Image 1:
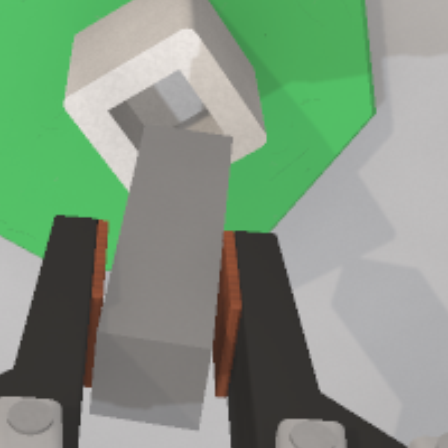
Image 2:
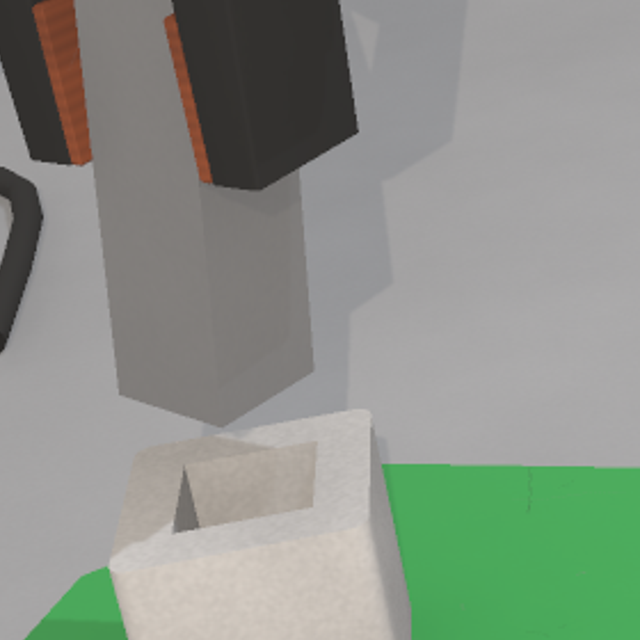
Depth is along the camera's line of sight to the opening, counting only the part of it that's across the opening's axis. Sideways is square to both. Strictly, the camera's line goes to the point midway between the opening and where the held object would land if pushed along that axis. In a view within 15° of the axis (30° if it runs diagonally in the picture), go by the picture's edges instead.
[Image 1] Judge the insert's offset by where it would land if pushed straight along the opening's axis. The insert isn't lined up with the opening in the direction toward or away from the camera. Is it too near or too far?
Too far
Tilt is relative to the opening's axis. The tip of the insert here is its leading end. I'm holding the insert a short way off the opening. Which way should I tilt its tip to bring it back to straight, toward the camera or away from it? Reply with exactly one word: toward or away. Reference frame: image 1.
away
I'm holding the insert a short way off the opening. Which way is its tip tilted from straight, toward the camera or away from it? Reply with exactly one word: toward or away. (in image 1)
toward
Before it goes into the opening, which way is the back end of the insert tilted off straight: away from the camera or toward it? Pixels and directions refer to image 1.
The back end is tilted 3° away from the camera.
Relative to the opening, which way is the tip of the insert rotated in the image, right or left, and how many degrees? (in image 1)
Right, 7 degrees
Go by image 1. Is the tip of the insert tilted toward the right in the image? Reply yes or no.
yes
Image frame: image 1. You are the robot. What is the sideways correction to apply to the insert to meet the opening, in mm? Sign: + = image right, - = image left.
-2.7 mm
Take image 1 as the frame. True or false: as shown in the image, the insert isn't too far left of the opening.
True
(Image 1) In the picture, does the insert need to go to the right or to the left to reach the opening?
It needs to go to the left.
